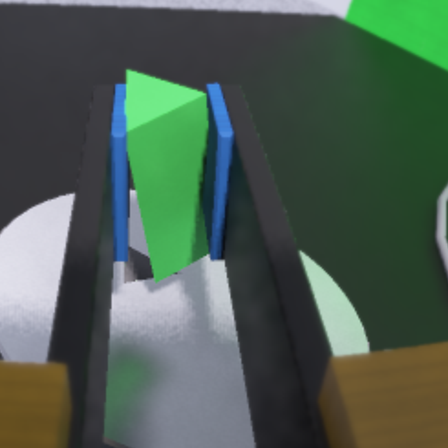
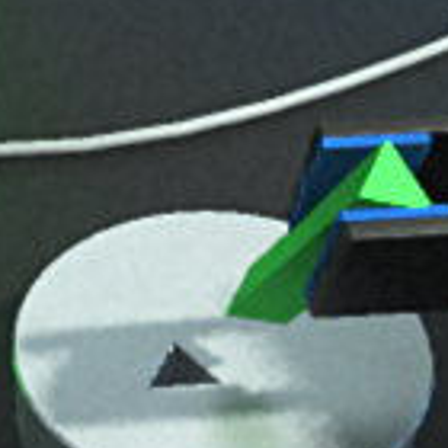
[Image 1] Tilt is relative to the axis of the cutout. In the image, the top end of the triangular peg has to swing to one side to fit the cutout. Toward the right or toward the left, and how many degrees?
Toward the right, 16°

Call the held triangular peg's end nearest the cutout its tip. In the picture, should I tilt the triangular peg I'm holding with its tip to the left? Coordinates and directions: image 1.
Yes

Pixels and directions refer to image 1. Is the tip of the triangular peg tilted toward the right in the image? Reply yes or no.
yes

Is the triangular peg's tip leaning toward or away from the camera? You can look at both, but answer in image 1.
It's leaning away from the camera.

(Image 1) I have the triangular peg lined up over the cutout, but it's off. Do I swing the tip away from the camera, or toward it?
Toward the camera.

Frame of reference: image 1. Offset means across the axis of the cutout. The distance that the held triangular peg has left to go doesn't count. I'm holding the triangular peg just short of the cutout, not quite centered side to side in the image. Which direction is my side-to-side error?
Rightward.

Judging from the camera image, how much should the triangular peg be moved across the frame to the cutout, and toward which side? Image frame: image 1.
5.5 mm toward the left

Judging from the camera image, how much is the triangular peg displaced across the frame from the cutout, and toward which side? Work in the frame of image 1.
5.5 mm toward the right

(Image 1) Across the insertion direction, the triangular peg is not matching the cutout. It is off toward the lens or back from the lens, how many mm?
Toward the lens, 12.4 mm.

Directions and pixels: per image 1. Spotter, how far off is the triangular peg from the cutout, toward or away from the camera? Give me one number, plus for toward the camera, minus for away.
+12.4 mm

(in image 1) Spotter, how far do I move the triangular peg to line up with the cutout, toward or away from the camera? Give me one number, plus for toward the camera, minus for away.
-12.4 mm
